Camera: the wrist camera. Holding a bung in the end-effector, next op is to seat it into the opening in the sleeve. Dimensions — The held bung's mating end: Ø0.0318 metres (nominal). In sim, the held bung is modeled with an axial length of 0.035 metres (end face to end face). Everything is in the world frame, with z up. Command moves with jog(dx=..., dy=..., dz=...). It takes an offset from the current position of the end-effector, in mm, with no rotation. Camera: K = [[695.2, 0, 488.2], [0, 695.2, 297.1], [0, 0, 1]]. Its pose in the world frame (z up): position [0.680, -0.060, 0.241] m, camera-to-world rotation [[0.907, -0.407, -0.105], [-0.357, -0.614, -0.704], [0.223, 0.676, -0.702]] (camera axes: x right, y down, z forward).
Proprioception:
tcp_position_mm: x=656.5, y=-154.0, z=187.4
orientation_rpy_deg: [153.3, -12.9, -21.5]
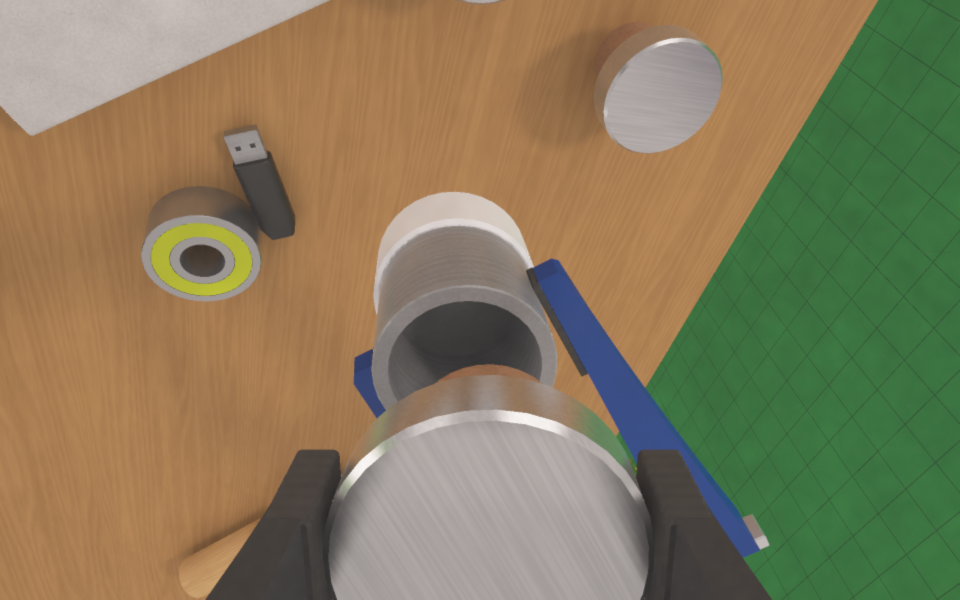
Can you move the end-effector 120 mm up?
jog(dx=0.0, dy=0.0, dz=120.0)
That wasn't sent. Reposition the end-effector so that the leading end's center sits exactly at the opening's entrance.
jog(dx=-2.7, dy=-7.6, dz=-23.1)
